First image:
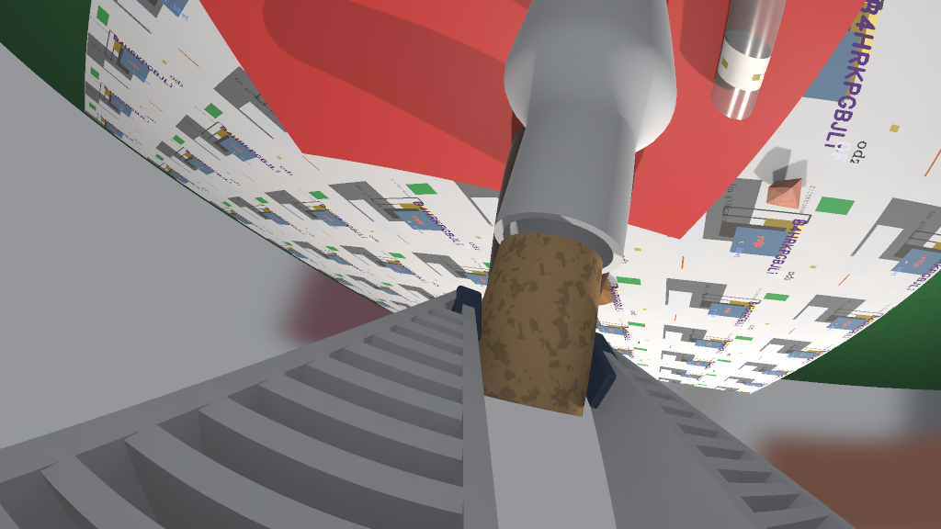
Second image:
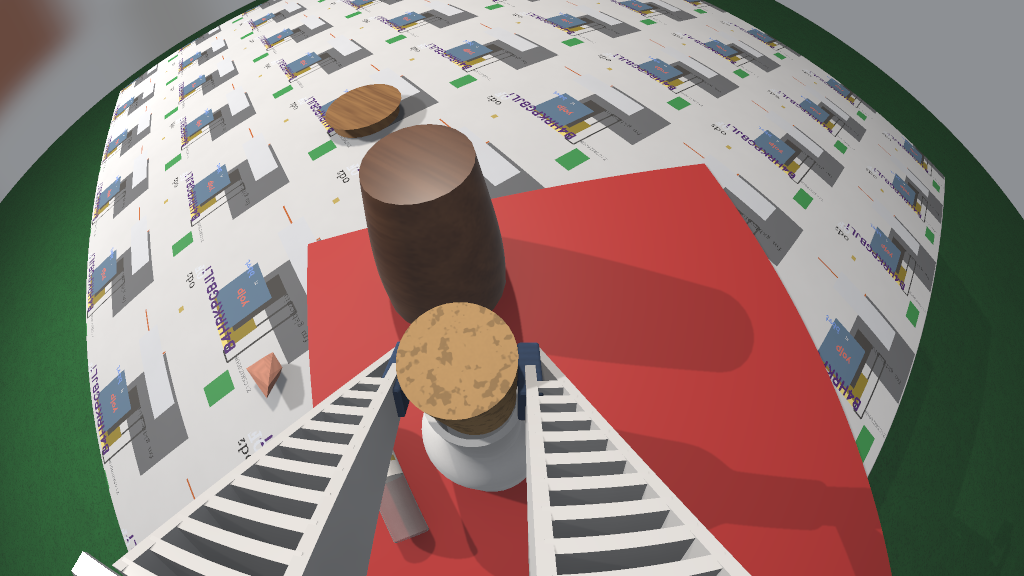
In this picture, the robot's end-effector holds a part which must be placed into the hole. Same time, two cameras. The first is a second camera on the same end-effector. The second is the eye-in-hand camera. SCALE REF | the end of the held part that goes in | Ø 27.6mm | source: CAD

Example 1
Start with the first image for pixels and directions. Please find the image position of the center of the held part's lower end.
(550, 257)

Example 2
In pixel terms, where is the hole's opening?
(557, 248)

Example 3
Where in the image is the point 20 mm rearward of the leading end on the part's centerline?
(533, 337)

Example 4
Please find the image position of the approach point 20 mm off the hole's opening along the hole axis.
(538, 324)

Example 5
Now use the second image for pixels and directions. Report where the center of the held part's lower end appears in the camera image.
(475, 394)

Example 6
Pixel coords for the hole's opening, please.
(472, 396)

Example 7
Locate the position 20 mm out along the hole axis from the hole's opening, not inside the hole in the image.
(465, 378)

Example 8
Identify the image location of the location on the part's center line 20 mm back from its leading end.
(465, 377)

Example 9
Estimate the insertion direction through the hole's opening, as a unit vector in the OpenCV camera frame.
[0.00, 0.49, 0.87]

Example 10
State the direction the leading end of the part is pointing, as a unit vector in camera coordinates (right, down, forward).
[0.05, 0.48, 0.87]

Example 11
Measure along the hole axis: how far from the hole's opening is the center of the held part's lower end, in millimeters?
3.2 mm

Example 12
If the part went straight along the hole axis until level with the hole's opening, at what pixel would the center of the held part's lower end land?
(476, 397)

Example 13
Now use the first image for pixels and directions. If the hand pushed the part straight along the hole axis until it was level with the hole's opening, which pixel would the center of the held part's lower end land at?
(553, 246)

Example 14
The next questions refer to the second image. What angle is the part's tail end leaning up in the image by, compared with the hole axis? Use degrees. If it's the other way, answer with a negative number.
-0.5

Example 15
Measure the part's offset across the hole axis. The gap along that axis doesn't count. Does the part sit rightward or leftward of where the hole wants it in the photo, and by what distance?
Rightward, 1.2 mm

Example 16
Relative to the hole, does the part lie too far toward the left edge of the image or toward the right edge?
It lies too far toward the right edge.

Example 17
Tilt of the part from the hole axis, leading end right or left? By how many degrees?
2.6° right

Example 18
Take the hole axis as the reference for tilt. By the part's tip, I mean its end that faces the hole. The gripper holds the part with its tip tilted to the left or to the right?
The tip is tilted to the right.

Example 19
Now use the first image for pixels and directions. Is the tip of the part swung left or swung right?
It's swung left.
